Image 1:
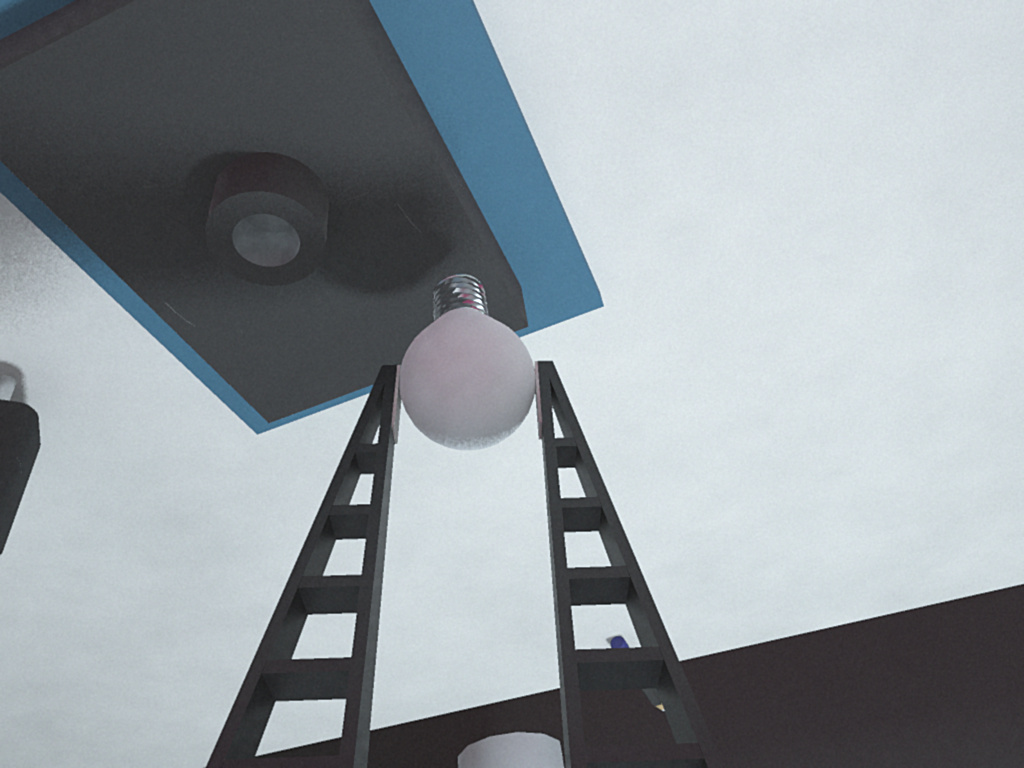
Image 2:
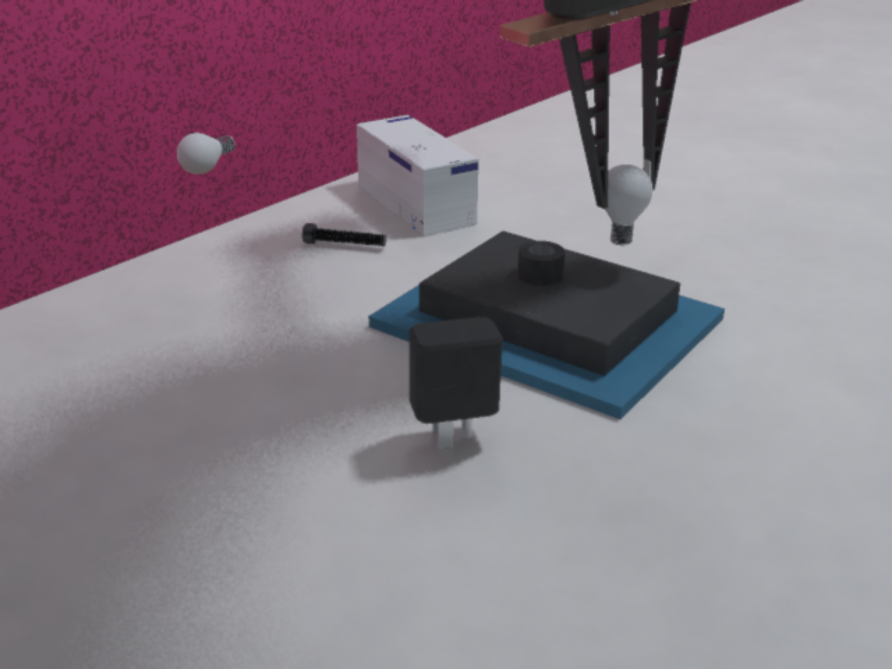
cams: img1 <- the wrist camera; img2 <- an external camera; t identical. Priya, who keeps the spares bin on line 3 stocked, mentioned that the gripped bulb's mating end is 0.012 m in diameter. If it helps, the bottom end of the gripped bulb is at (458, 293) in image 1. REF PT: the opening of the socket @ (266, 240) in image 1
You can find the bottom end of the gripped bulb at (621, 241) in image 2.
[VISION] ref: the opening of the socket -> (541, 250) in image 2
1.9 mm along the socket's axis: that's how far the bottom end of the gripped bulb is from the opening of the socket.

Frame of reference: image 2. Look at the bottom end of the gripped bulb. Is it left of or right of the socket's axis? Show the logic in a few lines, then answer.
Leading end at (621, 241), socket at (541, 250)
Gap along the axis ≈ 1.9 mm
Pushed straight in, it lands at (620, 244)
Its miss has a component of 78.4 px right
Scale that way ≈ 1.95 px/mm
Offset = 78.4 / 1.95 = 40.2 mm
Answer: Right

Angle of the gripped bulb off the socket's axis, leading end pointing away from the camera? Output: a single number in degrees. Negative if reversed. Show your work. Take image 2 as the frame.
Leading end at (621, 241)
30 mm back along its center line: (625, 187)
If it were straight, that would be at (626, 187)
The difference has a component of 0.2 px farther from the camera
At about 0.75 px/mm, that's 0.2 / 0.75 = 0.3 mm
Its back end leans asin(0.3 / 30) = 1° that way, so its leading end points closer to the camera
Answer: -1

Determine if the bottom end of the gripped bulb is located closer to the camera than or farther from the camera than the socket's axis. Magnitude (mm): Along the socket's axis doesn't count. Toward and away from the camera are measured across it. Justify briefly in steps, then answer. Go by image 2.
Image 2: leading end at (621, 241), socket at (541, 250)
Image 1: leading end at (458, 293), socket at (266, 240)
Let g be the gap along the axis, d the offset away from image 2's camera, and s the offset to the right in image 2
s ≈ 40.3 mm
In image 2 it looks 6.7 mm out along the axis: 0.9 g + 0.43 d - 0.02 s = 6.7
In image 1 it looks 3.5 mm out along the axis: 0.61 g - 0.73 d + 0.3 s = 3.5
Solving: g = 1.9 mm, d = 13.4 mm
Answer: 13.4 mm farther
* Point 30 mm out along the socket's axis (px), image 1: (251, 340)
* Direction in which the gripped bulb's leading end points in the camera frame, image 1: [-0.11, -0.72, 0.69]
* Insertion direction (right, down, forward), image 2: [-0.01, 0.87, 0.50]
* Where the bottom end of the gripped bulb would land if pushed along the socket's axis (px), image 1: (458, 287)
